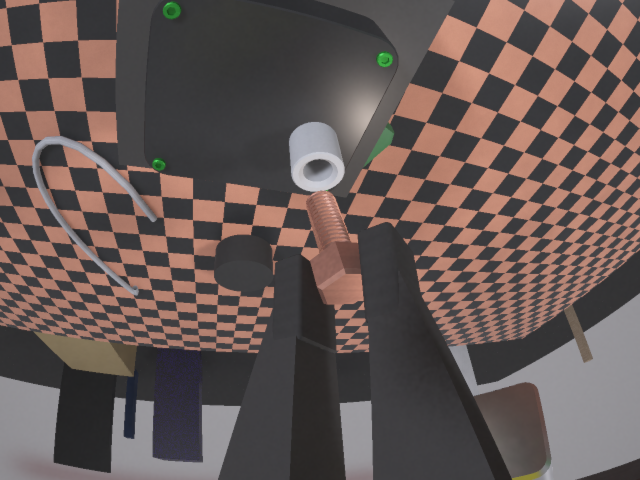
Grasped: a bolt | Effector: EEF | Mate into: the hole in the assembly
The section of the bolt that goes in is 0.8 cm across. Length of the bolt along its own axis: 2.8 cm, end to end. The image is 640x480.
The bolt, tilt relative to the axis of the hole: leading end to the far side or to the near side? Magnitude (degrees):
4° to the far side
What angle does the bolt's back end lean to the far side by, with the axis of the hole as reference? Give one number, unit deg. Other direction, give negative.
-4
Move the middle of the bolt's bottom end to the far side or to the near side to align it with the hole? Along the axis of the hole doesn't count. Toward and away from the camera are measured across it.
far side
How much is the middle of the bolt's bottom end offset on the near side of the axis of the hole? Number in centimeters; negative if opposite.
0.13
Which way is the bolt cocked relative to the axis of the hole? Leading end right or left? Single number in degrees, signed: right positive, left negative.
-7
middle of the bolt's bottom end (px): (320, 201)
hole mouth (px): (318, 173)
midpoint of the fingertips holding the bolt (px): (344, 257)
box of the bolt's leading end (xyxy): [305, 189, 334, 212]
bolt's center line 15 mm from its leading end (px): (334, 243)
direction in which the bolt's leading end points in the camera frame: [-0.22, -0.73, 0.65]
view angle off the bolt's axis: 44°
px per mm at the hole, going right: 3.5
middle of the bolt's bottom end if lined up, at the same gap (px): (323, 204)
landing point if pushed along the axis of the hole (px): (315, 170)
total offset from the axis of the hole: 0.14 cm
